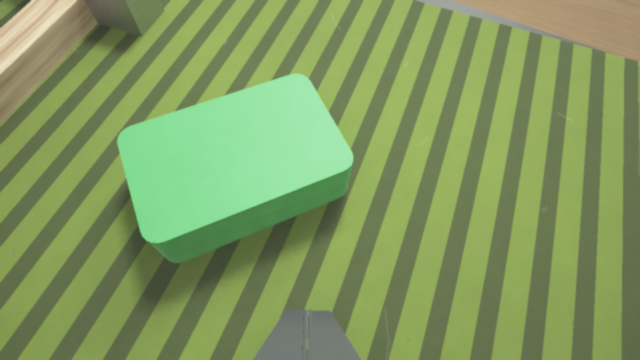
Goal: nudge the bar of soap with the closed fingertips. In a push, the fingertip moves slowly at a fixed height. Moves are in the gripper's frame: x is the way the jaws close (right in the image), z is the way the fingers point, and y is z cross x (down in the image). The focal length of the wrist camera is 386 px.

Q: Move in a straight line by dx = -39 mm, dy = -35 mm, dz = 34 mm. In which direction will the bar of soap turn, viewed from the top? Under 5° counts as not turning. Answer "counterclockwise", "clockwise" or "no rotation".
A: clockwise

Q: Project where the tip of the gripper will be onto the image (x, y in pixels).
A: (208, 180)

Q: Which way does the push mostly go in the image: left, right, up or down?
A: up

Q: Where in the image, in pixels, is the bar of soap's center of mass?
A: (239, 163)

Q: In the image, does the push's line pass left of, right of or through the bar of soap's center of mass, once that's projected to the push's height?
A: Left of it

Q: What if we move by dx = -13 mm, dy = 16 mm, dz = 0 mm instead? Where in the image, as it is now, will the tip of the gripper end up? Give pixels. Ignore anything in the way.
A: (268, 355)

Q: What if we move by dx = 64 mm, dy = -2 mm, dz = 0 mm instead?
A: (503, 310)

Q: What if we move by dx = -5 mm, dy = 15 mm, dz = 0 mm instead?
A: (292, 355)
